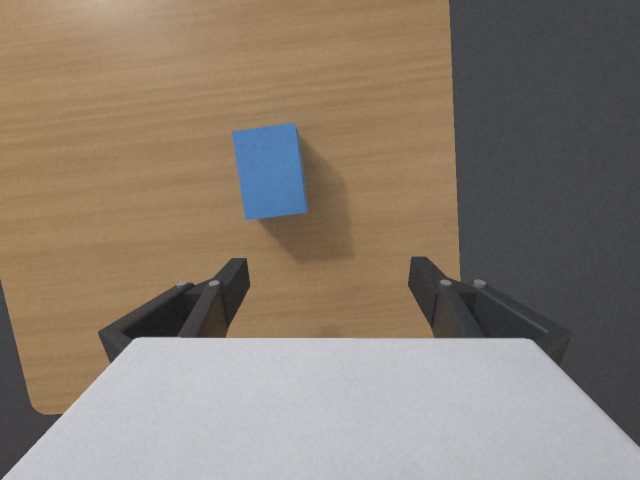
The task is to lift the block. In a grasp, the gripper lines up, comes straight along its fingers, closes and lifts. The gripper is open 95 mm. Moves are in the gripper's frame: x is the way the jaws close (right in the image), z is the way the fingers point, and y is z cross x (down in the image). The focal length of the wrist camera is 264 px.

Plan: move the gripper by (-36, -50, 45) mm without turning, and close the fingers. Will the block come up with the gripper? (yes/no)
yes
